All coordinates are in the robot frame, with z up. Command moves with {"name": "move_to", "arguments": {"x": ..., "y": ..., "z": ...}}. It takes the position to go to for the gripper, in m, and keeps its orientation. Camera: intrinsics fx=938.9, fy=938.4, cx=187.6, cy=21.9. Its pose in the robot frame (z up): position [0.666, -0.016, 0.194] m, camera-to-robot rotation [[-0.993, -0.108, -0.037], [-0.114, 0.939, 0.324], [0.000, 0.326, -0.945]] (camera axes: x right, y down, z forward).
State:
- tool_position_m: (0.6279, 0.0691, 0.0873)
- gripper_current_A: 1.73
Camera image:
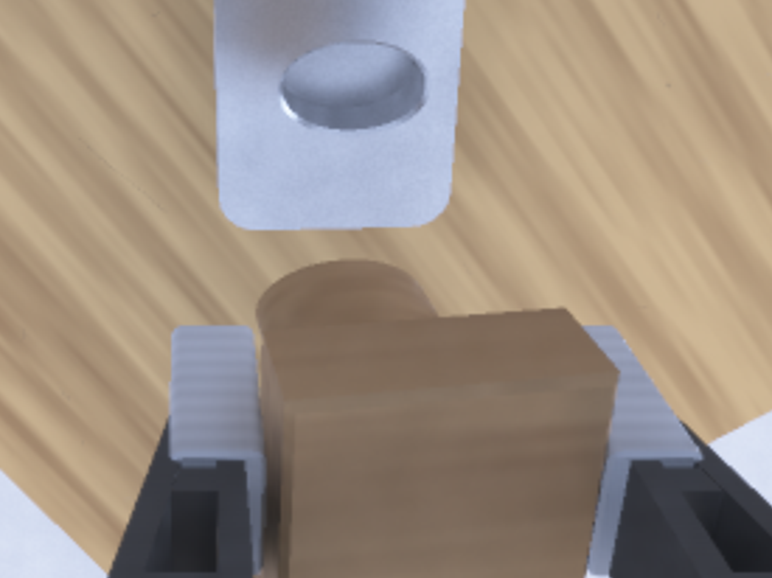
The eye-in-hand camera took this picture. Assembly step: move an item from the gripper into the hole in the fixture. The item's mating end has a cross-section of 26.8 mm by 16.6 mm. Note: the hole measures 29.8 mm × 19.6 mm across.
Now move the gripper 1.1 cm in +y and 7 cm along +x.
{"name": "move_to", "arguments": {"x": 0.6979, "y": 0.0801, "z": 0.0873}}
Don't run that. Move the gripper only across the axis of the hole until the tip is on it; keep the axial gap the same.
{"name": "move_to", "arguments": {"x": 0.6186, "y": 0.0548, "z": 0.0873}}
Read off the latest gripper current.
1.73 A
